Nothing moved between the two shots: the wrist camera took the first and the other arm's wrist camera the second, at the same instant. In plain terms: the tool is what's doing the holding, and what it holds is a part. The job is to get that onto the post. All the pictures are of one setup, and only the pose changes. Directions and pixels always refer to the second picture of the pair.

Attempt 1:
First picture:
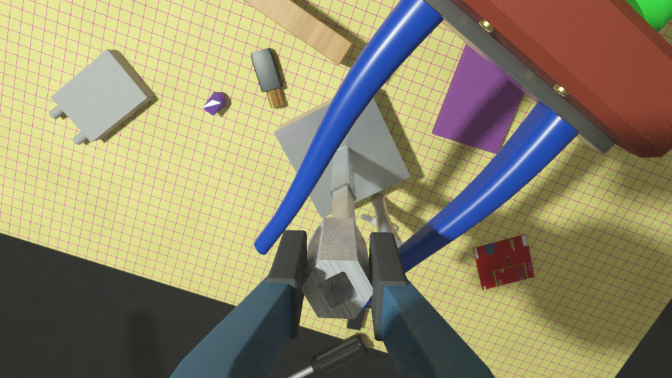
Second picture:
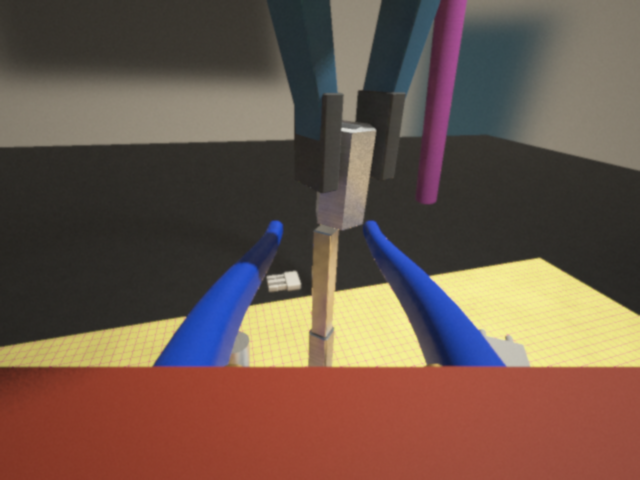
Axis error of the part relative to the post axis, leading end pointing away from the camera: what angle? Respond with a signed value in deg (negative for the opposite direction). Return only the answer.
3

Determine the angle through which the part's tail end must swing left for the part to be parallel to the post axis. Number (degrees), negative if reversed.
2

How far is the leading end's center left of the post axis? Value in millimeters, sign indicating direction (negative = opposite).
-5.5

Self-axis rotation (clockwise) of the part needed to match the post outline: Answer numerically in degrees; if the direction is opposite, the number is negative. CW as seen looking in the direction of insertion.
1

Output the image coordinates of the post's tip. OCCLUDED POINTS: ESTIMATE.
[326, 228]

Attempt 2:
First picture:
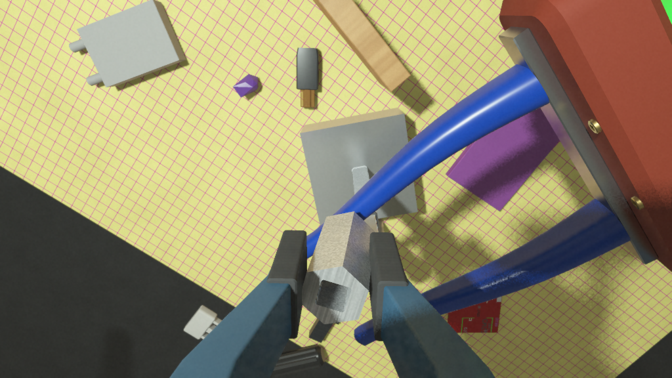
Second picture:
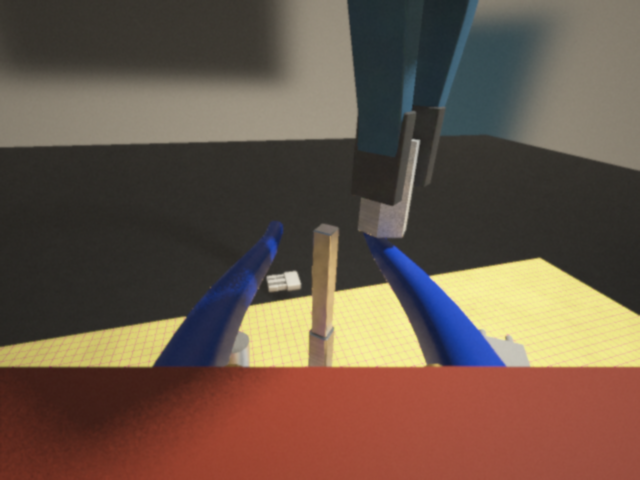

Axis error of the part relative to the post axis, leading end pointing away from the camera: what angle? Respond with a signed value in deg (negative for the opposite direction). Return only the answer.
-7

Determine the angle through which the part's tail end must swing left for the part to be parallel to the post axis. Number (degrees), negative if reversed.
1

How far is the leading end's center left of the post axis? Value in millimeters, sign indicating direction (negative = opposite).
-26.3

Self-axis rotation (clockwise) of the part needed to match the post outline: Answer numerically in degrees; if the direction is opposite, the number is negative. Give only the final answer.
-26

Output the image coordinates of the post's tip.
[326, 228]

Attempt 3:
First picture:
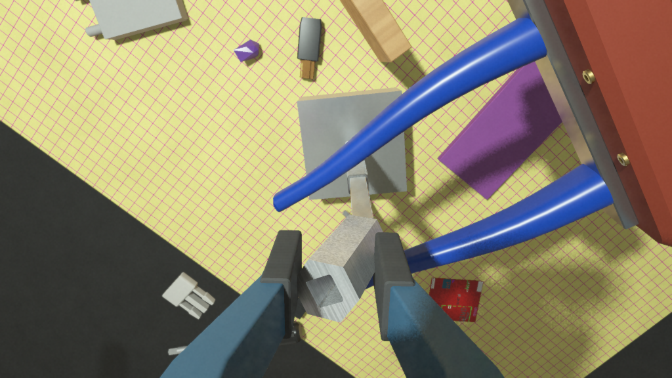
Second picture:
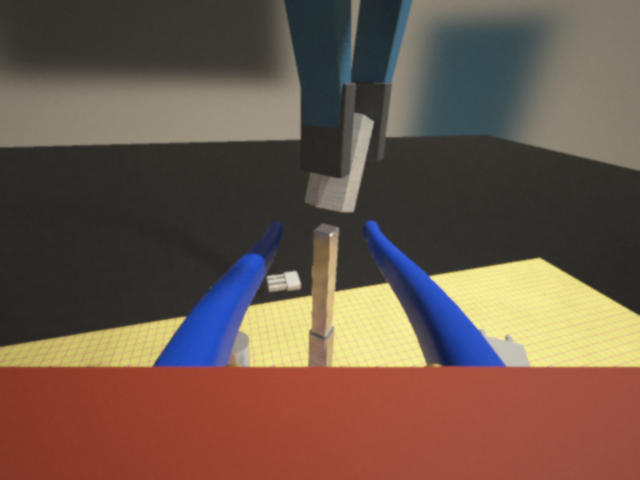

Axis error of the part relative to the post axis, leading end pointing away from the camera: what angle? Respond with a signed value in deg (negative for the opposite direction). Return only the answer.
-17

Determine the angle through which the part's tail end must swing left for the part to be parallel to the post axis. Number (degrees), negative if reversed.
9

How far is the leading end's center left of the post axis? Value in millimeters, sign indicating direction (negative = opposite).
-0.8

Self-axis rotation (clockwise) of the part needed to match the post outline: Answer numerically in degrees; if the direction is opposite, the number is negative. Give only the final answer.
22

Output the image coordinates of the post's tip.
[326, 228]

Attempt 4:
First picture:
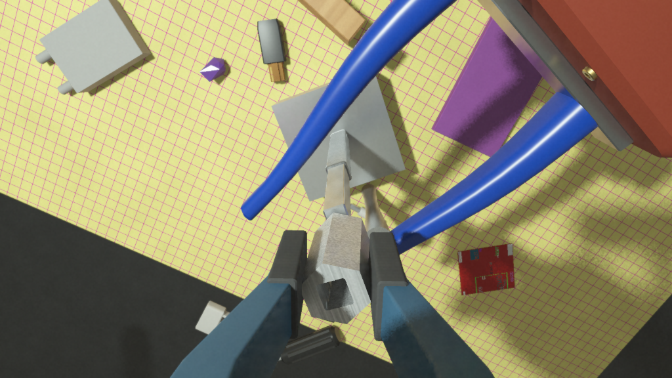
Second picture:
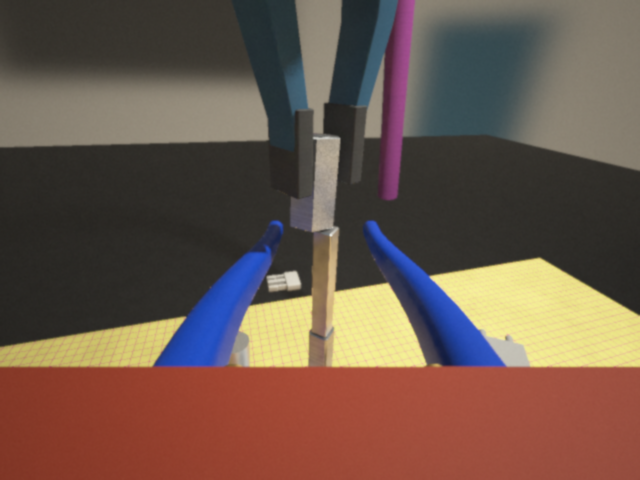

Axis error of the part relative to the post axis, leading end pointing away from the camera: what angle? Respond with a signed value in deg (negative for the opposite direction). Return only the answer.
-3

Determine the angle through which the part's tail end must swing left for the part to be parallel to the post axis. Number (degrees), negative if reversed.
2

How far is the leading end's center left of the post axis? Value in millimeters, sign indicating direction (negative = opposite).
7.4

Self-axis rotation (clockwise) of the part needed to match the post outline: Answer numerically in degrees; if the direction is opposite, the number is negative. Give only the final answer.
0

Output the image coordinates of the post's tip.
[326, 228]
